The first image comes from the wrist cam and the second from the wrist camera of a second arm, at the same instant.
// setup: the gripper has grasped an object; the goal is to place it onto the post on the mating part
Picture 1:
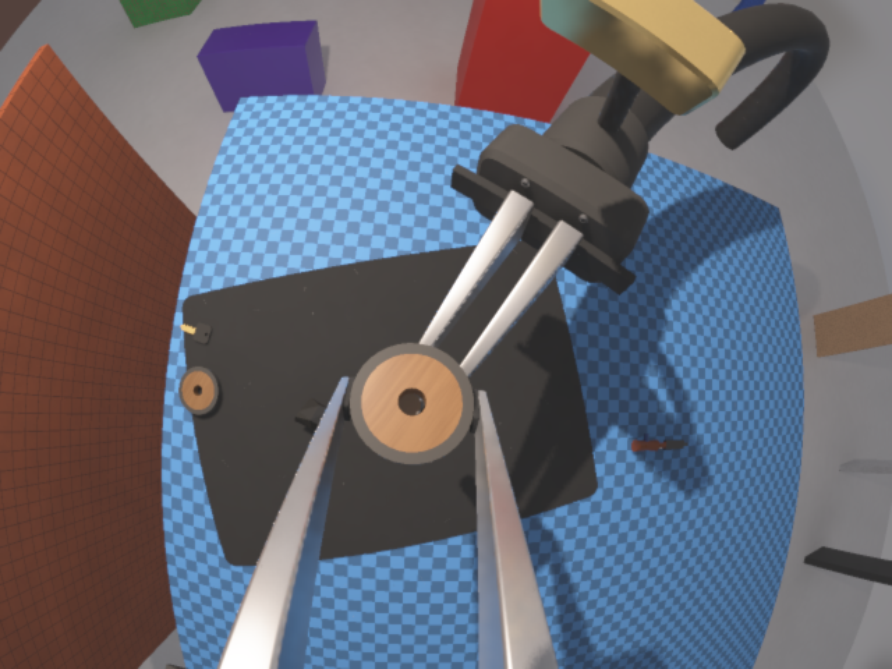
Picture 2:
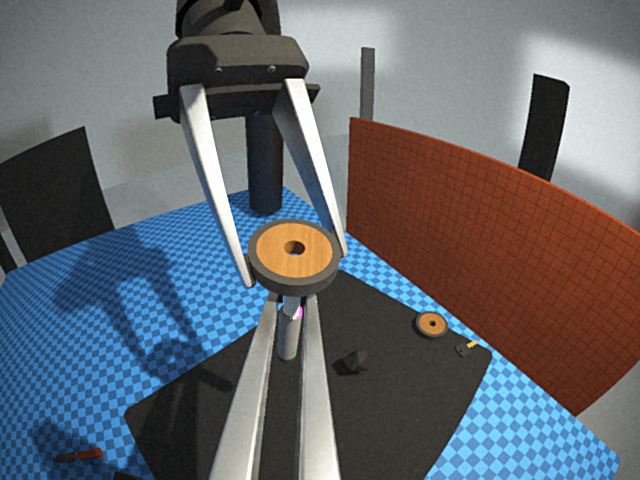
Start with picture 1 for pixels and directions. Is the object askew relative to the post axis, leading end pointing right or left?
left

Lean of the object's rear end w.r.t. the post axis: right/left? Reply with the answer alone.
right

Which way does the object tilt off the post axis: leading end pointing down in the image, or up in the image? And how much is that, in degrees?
down, 7 degrees

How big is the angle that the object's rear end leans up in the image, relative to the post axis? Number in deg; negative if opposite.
7

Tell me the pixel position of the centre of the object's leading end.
[411, 406]

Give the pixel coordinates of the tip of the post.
[409, 404]

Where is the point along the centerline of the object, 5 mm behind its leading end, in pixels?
[411, 404]

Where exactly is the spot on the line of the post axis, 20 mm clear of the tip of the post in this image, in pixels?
[405, 400]

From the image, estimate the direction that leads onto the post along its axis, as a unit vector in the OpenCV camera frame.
[-0.02, 0.26, 0.96]

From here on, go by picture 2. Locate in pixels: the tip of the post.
[295, 267]

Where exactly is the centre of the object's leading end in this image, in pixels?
[293, 261]

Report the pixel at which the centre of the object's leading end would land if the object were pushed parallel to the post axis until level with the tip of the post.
[292, 267]

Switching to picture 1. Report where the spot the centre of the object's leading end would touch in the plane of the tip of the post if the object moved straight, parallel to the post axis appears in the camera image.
[412, 407]
